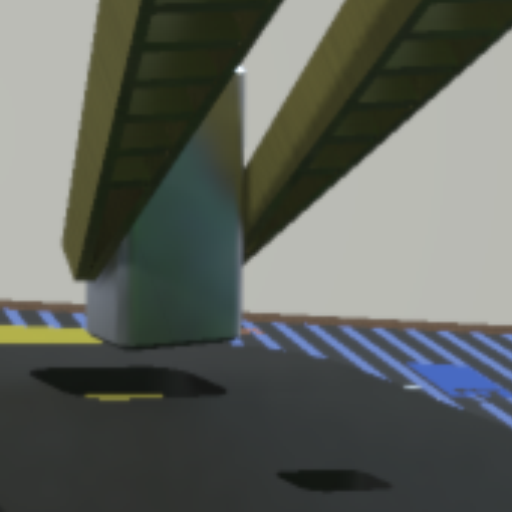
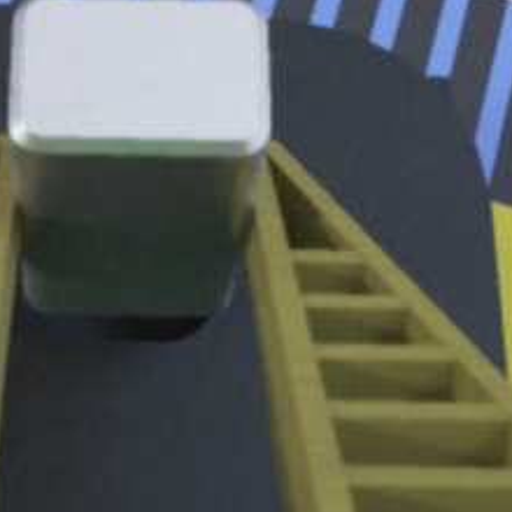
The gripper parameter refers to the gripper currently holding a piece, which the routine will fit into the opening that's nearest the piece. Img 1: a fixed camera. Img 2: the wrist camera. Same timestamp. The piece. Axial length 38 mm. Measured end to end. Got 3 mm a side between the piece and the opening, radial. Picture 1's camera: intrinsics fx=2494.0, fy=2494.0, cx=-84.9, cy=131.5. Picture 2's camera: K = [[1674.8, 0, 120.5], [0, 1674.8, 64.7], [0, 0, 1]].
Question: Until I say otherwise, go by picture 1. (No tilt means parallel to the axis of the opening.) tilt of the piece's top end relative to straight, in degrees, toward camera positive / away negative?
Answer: +2°
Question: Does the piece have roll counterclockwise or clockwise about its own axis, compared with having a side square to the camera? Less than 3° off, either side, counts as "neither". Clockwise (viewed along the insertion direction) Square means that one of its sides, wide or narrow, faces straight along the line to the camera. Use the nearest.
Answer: counterclockwise
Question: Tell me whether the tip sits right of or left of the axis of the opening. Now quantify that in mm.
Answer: right, 4.3 mm
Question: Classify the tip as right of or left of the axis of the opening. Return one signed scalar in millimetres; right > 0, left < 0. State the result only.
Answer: 4.3
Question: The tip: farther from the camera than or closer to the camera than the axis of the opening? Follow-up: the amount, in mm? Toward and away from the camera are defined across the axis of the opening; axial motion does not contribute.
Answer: closer, 1.2 mm
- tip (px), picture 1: (162, 337)
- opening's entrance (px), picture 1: (127, 382)
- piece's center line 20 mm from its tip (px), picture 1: (164, 193)
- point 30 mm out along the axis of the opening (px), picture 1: (144, 165)
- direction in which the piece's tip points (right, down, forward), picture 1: [0.00, 0.99, 0.13]
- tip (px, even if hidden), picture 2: (128, 250)
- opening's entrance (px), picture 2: (89, 244)
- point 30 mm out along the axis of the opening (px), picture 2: (117, 113)
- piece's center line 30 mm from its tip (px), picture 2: (137, 112)
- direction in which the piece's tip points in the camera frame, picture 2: [-0.02, 0.46, 0.89]
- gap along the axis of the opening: 6.8 mm
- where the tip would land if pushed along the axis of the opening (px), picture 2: (121, 275)
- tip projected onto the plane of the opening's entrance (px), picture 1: (159, 386)
